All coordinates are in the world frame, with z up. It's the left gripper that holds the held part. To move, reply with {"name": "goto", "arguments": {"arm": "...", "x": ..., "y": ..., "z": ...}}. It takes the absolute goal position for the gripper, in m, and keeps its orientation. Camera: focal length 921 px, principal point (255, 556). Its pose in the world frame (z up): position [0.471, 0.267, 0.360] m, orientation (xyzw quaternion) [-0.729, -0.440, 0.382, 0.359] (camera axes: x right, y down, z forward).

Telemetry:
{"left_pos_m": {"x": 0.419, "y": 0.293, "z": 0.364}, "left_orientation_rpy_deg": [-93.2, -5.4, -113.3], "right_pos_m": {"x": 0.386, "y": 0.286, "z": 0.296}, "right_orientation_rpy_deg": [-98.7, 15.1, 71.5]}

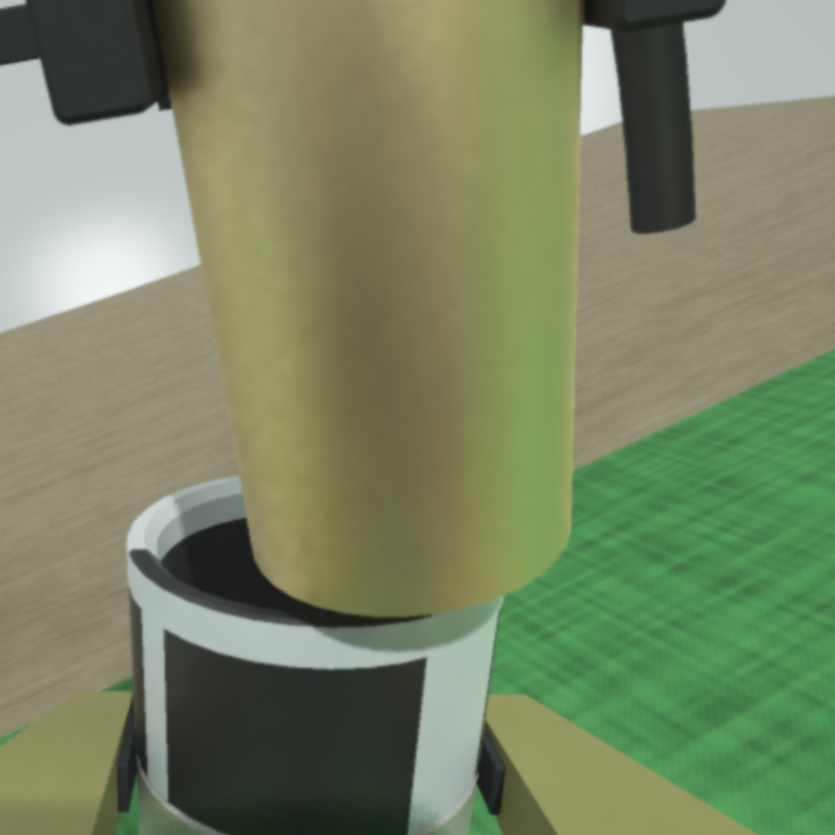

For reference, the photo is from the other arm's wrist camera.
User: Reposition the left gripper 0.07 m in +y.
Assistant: {"name": "goto", "arguments": {"arm": "left", "x": 0.419, "y": 0.363, "z": 0.364}}
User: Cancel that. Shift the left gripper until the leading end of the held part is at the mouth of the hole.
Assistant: {"name": "goto", "arguments": {"arm": "left", "x": 0.406, "y": 0.289, "z": 0.360}}
